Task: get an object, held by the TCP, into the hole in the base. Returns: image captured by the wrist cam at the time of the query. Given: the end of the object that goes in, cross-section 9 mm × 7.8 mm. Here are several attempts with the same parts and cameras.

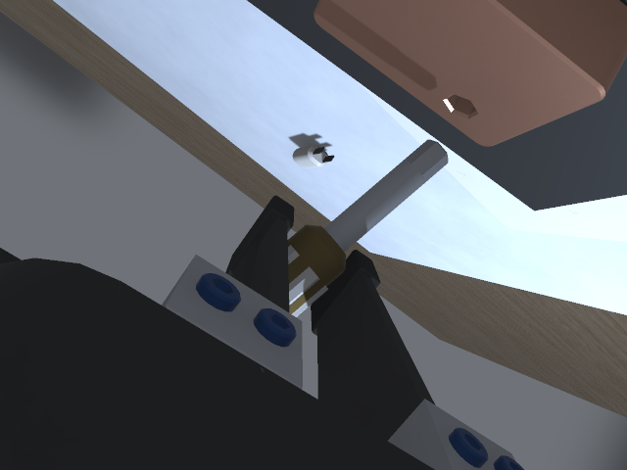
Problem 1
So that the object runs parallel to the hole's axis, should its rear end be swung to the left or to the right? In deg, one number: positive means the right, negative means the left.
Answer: 18.2

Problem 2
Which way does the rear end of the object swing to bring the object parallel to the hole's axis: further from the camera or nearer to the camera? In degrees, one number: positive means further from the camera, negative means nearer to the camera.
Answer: -5.2

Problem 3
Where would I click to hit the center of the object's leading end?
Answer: x=439, y=149

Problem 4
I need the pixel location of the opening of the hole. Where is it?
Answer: x=460, y=106

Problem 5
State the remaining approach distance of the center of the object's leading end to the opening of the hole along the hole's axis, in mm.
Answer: 14.0 mm

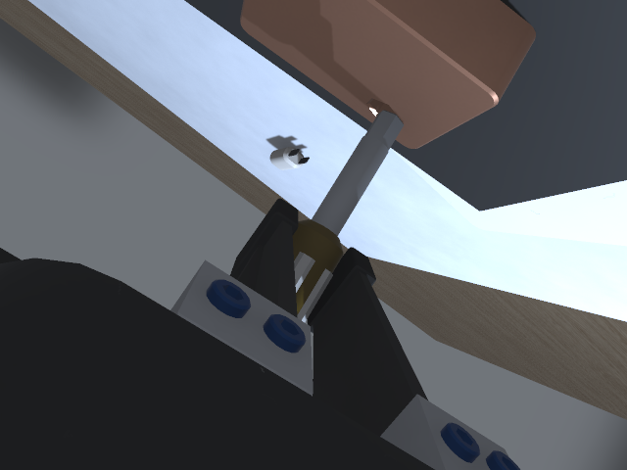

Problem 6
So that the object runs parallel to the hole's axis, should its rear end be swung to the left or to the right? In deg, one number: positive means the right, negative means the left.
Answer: -0.2

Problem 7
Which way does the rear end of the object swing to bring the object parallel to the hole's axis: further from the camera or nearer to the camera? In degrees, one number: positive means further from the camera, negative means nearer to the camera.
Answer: 0.3

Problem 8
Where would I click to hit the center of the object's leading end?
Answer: x=391, y=118

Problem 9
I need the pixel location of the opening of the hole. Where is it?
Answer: x=381, y=110

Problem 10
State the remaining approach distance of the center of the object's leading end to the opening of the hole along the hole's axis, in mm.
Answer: 0.2 mm

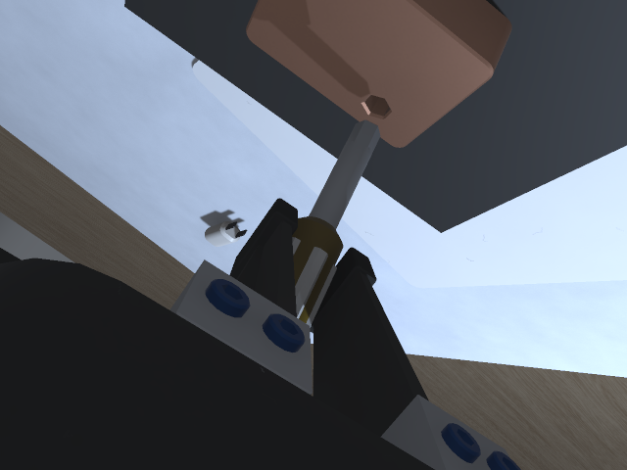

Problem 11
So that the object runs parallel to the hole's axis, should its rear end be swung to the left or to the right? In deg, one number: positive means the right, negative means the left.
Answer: -2.0

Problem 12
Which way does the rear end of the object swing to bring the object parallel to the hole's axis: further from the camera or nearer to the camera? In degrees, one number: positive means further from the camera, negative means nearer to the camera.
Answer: -0.7

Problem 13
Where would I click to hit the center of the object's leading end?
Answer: x=368, y=128

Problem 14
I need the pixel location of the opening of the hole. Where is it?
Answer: x=376, y=107

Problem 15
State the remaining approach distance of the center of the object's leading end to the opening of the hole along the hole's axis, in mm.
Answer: 10.3 mm

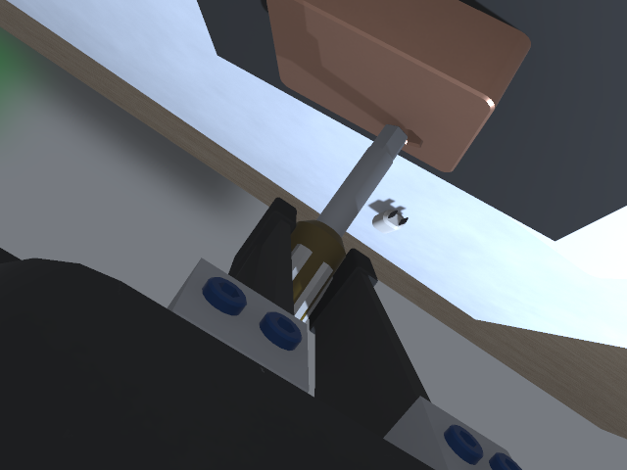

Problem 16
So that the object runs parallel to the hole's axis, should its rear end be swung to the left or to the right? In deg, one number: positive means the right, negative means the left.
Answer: 2.9

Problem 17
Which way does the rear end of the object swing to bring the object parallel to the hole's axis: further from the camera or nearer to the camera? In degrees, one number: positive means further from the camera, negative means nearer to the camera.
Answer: 8.2

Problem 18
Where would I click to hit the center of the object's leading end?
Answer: x=396, y=133

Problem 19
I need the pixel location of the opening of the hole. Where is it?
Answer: x=408, y=137

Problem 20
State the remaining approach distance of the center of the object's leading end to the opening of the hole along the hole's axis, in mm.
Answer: 1.9 mm

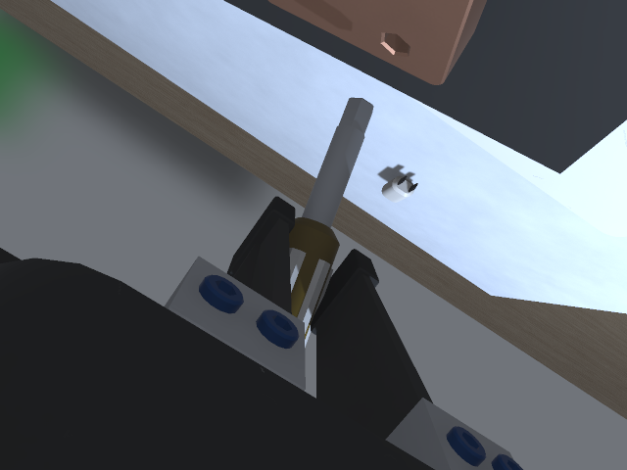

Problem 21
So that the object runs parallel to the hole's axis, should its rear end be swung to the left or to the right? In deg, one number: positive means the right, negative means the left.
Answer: -10.3

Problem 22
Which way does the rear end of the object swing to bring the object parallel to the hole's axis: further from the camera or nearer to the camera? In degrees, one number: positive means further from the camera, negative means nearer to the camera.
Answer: 4.5

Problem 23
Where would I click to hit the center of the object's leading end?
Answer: x=361, y=104

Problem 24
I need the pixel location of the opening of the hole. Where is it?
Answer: x=395, y=45

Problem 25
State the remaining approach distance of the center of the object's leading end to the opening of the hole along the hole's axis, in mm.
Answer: 19.9 mm

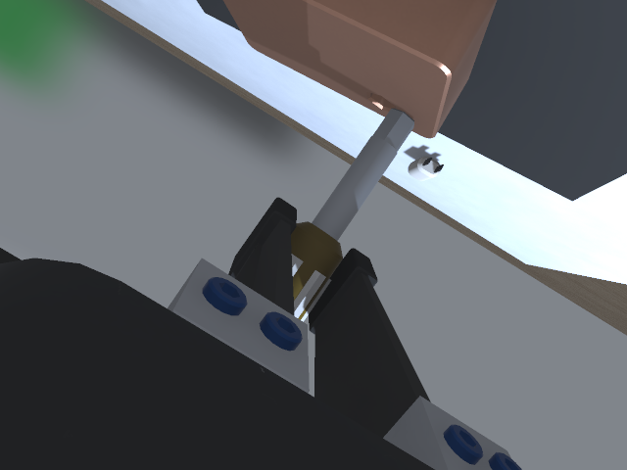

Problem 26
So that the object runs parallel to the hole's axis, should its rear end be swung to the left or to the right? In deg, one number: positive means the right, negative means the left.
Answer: 4.2

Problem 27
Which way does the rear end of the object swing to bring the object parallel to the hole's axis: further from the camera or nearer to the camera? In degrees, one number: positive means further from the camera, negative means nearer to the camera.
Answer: 0.9

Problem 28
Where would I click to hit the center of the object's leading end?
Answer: x=403, y=116

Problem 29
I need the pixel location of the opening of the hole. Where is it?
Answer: x=381, y=102

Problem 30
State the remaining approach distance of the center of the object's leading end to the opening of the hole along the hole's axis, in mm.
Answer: 0.4 mm

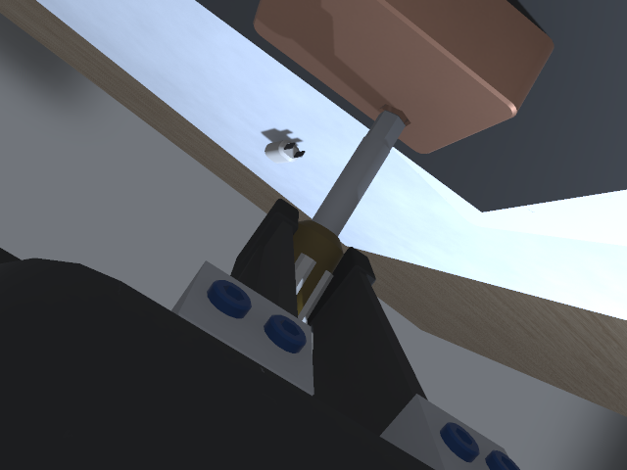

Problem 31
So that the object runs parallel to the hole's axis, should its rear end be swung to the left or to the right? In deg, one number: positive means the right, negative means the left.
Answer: 0.0

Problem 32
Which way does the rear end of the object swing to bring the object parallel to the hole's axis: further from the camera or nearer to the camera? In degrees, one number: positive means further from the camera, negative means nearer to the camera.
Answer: 0.0

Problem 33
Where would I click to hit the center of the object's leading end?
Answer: x=393, y=118

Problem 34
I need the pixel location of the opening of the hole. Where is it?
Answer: x=394, y=116

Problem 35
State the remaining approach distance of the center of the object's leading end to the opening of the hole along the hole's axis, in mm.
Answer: 1.0 mm
